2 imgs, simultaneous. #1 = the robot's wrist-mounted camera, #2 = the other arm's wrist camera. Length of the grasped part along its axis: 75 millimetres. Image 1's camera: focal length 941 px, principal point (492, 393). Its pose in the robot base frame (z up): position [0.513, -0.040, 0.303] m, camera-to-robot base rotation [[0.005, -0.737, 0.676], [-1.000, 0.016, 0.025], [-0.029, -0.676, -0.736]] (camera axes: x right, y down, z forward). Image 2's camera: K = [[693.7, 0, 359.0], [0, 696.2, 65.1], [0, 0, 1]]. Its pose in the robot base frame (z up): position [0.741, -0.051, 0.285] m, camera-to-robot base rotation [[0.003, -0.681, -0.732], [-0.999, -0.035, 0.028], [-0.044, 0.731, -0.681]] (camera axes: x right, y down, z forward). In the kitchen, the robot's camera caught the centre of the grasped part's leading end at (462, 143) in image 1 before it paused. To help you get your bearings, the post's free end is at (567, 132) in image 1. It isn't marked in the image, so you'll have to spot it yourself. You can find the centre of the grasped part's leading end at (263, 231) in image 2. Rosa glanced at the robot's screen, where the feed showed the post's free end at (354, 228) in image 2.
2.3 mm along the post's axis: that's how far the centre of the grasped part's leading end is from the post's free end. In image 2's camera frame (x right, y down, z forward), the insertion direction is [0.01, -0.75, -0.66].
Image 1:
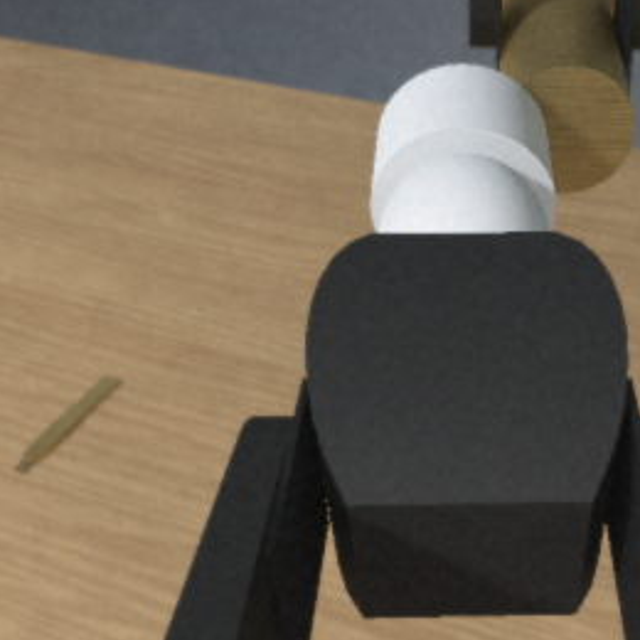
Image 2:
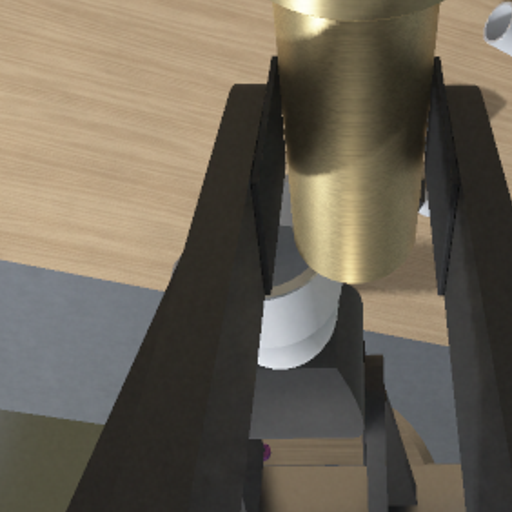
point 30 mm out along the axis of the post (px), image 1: (579, 241)
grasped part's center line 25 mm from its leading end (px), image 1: (464, 244)
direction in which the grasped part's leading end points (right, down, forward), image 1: [-0.03, -0.71, 0.71]
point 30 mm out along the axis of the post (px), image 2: (354, 320)
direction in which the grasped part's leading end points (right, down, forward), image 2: [-0.03, -0.71, -0.70]
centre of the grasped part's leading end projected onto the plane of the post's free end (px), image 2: (262, 223)
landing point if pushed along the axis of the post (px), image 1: (463, 136)
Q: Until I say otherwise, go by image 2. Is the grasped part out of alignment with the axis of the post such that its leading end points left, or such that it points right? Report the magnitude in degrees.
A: 2.7 degrees left
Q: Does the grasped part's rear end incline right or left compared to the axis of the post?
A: right
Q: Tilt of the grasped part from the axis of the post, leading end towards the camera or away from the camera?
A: towards
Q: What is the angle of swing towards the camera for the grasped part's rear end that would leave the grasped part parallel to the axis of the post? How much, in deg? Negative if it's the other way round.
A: 3.0
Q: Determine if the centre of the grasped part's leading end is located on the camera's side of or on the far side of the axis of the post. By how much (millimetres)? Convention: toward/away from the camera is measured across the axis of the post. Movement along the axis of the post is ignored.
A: 2.7 mm to the far side
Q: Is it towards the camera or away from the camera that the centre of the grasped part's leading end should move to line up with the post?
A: towards
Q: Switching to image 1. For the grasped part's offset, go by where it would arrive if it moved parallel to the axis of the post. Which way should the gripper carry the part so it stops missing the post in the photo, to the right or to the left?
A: It should carry it to the right.
